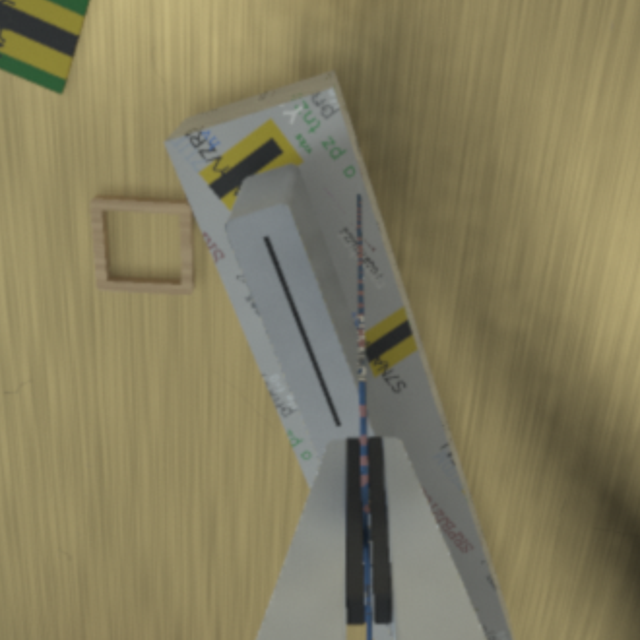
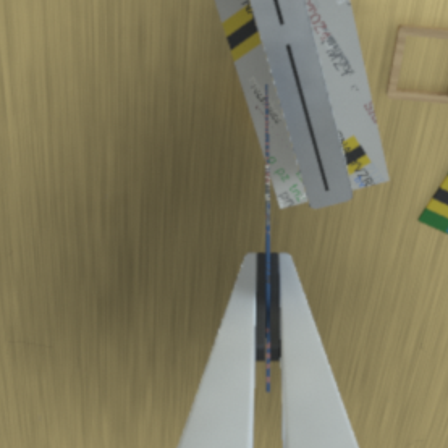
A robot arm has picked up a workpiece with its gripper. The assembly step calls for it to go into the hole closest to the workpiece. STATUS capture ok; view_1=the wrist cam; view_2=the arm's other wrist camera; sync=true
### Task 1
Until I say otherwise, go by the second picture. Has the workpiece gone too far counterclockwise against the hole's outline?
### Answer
No
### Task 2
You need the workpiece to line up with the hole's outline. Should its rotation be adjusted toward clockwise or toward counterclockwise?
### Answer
It should be adjusted toward counterclockwise.
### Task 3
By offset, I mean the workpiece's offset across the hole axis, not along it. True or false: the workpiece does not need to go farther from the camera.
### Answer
True
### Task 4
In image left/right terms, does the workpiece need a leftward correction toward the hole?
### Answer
No
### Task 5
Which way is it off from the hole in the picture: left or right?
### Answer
Left
